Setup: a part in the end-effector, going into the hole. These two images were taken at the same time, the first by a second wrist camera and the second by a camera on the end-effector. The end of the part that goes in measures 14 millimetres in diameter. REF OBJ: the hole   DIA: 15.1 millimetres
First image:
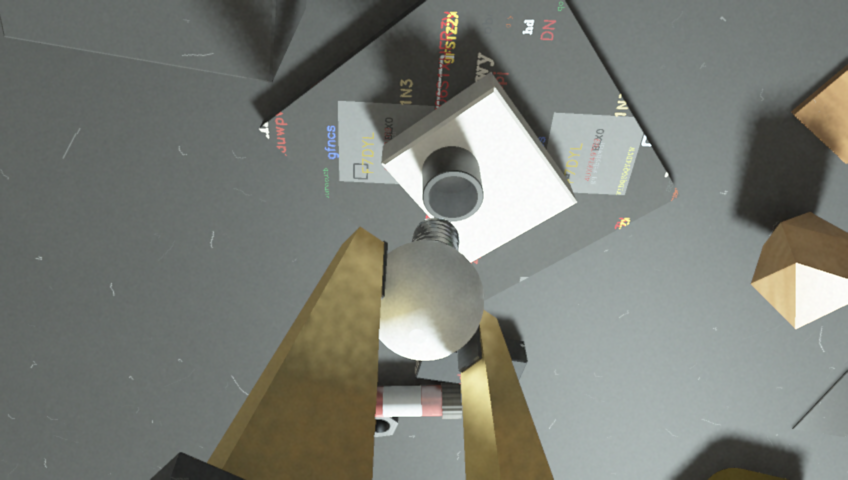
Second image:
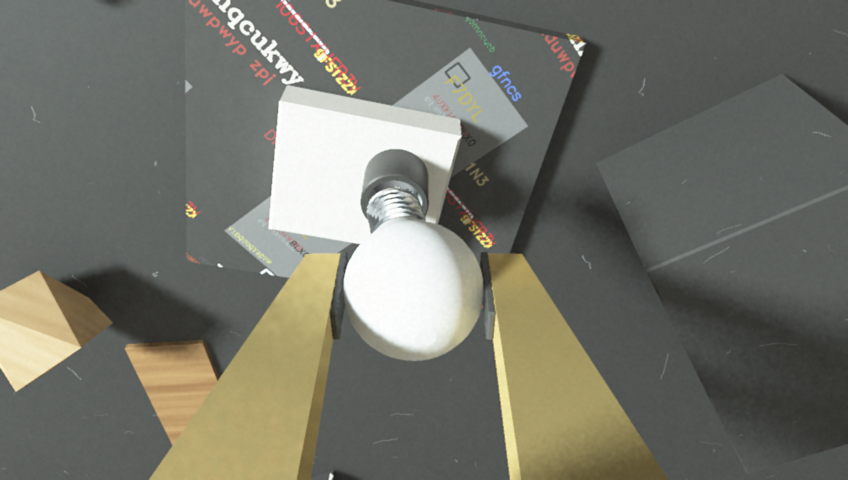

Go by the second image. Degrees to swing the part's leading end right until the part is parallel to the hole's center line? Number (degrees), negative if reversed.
+10
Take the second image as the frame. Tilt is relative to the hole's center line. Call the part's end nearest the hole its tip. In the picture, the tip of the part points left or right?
left
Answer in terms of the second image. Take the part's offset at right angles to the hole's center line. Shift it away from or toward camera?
Away
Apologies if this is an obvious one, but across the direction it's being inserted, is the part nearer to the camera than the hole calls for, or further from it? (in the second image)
nearer
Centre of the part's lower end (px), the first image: (436, 237)
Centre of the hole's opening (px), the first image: (453, 197)
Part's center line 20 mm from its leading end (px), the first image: (429, 274)
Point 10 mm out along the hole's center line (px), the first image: (454, 216)
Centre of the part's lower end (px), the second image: (393, 209)
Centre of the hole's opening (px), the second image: (394, 204)
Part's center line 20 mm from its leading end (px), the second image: (405, 257)
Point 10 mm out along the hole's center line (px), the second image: (392, 225)
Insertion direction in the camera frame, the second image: [0.00, -0.58, 0.81]
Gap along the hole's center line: 13.4 mm
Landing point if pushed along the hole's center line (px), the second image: (395, 181)
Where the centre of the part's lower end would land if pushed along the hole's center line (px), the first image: (435, 211)
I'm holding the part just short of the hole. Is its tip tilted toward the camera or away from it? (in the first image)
Away from the camera.
